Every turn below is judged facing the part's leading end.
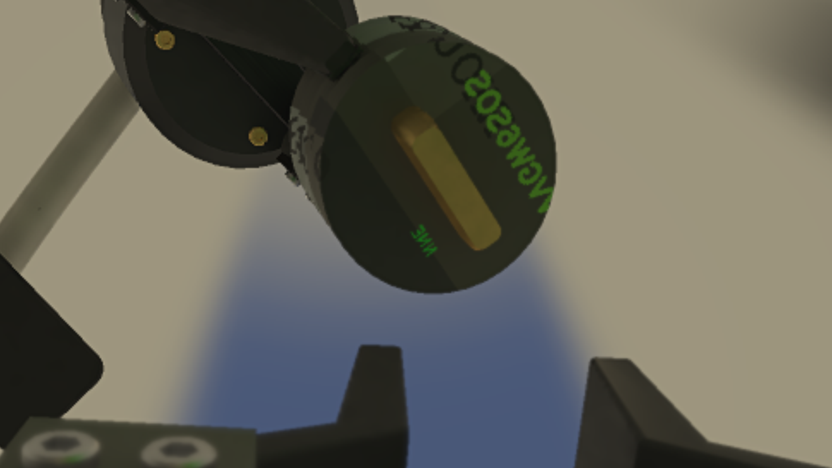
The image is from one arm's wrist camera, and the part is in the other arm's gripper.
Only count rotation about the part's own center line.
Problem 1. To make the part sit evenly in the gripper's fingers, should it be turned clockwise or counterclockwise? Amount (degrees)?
counterclockwise, 7.3°
